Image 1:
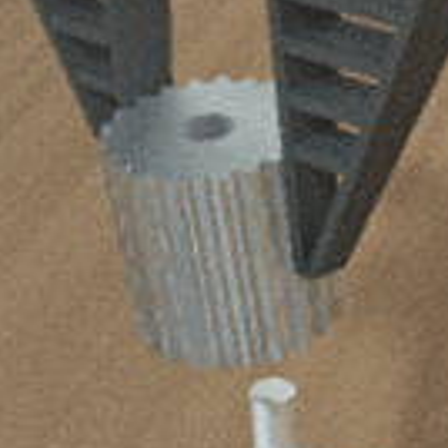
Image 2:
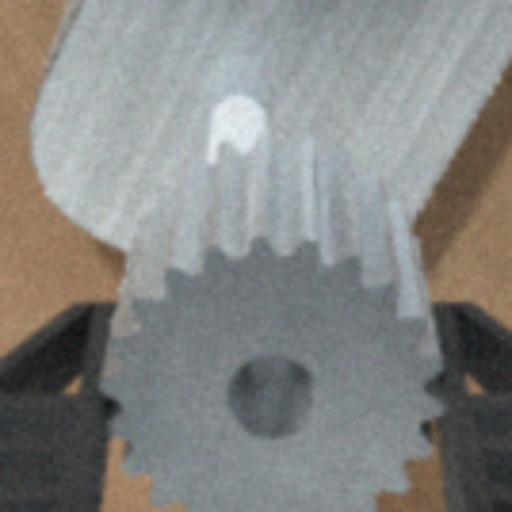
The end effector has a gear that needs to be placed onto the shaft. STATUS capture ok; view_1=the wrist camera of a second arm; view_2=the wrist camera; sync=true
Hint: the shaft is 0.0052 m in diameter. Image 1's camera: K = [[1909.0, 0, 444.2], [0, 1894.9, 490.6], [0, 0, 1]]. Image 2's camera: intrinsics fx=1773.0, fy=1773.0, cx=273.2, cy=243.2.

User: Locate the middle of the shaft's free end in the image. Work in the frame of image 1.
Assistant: (271, 388)
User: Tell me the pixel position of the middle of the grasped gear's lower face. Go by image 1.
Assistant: (240, 312)
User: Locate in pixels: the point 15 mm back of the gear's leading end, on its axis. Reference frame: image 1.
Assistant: (219, 195)
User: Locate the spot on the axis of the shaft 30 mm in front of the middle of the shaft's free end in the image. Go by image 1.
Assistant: (250, 143)
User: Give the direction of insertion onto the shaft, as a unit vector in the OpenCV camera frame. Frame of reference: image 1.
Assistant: [0.02, 0.83, 0.56]
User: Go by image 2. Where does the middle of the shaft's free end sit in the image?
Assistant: (233, 228)
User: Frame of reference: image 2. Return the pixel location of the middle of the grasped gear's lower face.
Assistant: (274, 271)
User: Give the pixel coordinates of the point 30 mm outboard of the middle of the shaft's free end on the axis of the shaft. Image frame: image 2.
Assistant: (223, 417)
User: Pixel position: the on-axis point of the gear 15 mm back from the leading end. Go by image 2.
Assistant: (273, 348)
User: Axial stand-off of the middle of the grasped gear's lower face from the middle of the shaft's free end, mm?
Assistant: 8.8 mm
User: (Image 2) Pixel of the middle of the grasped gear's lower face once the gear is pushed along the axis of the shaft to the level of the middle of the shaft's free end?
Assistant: (274, 223)
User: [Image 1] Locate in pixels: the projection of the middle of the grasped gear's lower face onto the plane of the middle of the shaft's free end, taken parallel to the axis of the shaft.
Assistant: (246, 380)
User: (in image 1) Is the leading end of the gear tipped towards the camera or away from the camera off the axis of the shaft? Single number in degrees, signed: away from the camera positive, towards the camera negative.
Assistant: 4
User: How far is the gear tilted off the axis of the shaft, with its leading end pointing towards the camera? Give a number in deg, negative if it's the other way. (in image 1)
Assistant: -4
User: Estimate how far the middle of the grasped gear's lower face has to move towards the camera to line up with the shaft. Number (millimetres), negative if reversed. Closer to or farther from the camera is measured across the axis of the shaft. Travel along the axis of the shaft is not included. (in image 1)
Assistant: 2.3
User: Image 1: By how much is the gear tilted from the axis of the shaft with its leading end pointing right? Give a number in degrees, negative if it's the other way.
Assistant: 4
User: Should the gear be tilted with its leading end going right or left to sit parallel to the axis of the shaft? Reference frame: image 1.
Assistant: left
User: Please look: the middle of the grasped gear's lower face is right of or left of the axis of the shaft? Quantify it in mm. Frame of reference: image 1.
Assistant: 2.7 mm left
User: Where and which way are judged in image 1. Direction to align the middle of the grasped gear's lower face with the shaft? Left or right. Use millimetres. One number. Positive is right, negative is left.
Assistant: 2.7
